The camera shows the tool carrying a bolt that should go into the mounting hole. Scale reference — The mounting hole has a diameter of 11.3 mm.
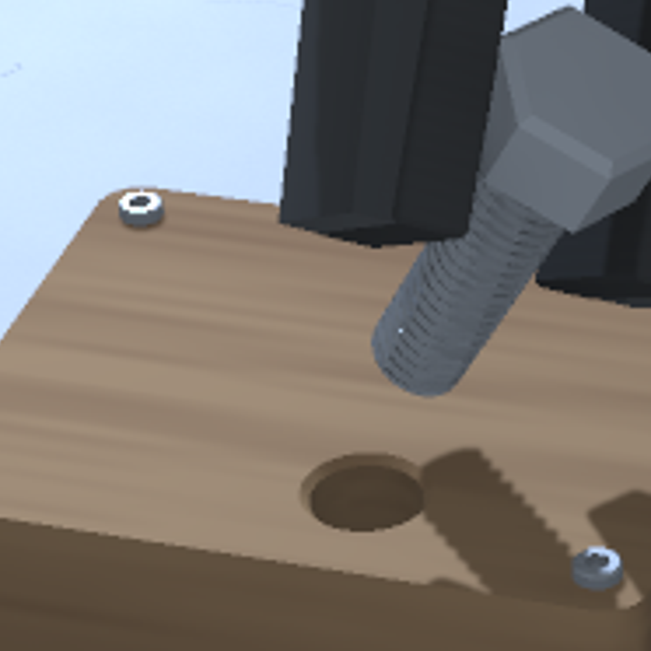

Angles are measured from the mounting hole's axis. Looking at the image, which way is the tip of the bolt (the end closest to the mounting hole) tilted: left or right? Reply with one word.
left
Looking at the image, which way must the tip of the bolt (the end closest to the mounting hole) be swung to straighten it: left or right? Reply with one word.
right
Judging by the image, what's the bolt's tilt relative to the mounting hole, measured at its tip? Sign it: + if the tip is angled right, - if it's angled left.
-23°
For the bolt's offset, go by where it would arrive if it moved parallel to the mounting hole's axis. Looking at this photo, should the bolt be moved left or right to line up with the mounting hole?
It should be moved left.
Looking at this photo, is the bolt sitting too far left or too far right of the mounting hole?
It's sitting too far right.
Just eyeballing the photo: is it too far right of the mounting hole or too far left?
It's too far right.
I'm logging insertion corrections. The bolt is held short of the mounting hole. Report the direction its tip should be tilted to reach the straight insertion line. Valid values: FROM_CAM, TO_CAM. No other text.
TO_CAM
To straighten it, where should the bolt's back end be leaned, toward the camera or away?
It should be leaned away from the camera.
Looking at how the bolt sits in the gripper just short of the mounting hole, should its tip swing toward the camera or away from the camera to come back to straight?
Its tip should swing 23° toward the camera.
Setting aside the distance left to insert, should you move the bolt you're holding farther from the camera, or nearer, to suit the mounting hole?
Nearer
